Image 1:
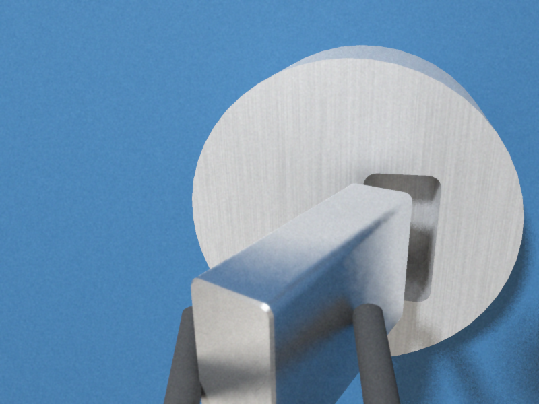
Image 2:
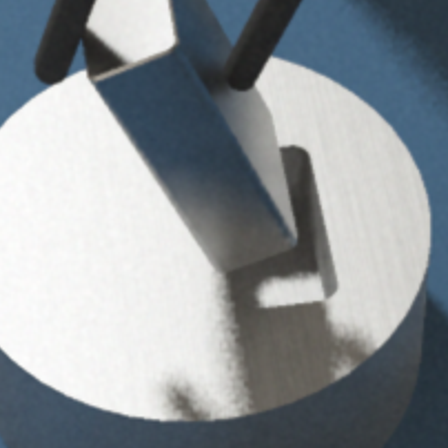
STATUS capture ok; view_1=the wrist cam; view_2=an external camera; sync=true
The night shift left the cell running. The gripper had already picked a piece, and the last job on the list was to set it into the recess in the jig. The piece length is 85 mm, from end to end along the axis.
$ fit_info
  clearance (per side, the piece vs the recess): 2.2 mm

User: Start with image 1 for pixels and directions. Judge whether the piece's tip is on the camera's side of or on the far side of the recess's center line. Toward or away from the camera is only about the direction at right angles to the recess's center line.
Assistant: Camera's side
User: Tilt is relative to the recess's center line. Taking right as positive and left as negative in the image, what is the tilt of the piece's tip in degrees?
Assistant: 21°
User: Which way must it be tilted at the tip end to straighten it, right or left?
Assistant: left
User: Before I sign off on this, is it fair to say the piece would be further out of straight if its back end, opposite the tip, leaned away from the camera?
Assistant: No
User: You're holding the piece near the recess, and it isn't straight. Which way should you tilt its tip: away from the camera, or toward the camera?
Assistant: toward
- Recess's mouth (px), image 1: (397, 240)
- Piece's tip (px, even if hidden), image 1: (376, 251)
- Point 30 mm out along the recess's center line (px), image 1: (396, 279)
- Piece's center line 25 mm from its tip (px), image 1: (346, 279)
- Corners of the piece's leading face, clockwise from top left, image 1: (351, 183), (411, 194), (400, 317), (346, 299)
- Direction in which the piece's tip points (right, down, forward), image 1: [0.58, -0.30, 0.76]
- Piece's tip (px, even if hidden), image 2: (244, 191)
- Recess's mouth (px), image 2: (273, 224)
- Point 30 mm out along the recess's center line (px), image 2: (273, 155)
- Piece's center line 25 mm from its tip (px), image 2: (211, 137)
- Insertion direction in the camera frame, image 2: [0.00, 0.64, 0.77]
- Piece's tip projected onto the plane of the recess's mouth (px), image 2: (245, 223)
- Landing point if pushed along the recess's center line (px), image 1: (378, 235)
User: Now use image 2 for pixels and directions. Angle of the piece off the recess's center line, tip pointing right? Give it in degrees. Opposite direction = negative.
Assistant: 21
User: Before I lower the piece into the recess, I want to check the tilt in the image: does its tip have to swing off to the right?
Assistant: No
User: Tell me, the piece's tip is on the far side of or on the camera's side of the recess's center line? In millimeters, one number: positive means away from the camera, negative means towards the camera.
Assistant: 0
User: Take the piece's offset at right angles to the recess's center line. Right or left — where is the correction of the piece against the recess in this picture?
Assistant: Right
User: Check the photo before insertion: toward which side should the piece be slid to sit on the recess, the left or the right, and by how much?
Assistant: The right, 8 mm
